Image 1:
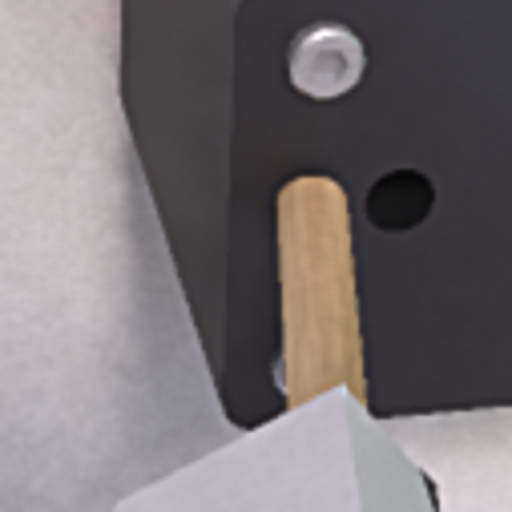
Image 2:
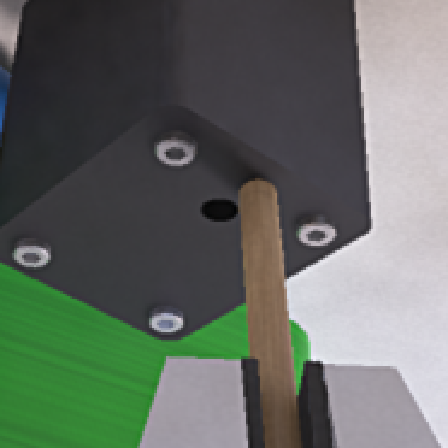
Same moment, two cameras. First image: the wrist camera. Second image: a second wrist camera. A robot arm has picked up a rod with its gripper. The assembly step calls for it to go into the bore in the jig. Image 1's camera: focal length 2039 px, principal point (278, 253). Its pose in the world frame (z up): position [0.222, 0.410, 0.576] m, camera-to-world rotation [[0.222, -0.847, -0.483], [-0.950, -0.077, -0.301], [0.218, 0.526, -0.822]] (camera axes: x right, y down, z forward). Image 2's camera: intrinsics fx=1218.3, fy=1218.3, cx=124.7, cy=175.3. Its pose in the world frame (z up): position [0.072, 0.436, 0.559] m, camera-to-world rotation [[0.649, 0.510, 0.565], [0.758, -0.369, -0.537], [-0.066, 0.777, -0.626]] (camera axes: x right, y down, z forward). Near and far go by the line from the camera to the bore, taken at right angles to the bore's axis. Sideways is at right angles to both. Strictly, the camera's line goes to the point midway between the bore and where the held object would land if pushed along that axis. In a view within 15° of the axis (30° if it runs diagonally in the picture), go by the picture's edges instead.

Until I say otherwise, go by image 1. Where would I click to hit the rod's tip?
(311, 204)

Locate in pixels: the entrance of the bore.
(399, 201)

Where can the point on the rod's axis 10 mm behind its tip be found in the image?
(319, 306)

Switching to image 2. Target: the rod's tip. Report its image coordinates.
(257, 194)

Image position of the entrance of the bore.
(219, 210)

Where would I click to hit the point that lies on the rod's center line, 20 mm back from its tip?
(268, 318)

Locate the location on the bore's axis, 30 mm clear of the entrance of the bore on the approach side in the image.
(214, 438)

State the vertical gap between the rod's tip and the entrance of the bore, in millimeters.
0.6 mm

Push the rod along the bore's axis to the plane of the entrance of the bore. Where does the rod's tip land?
(257, 190)

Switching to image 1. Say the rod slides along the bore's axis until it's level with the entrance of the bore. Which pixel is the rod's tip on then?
(309, 199)

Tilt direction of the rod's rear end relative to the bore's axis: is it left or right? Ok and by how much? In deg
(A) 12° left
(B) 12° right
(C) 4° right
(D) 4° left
A

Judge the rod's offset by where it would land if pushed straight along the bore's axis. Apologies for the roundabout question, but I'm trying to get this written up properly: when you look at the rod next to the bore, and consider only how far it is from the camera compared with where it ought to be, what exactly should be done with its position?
Move it farther from the camera

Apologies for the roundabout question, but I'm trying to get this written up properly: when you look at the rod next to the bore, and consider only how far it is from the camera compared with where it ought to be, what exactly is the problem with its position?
It's too close to the camera

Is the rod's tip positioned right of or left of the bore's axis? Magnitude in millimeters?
Left, 5.1 mm

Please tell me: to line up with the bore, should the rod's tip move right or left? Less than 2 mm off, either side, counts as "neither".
Right

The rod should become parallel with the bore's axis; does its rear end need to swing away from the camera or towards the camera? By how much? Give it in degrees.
Towards, 1°

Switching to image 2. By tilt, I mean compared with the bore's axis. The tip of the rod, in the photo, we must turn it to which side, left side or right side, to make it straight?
right

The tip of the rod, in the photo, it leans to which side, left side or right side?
left

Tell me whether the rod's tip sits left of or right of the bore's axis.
Right

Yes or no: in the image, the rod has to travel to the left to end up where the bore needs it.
Yes
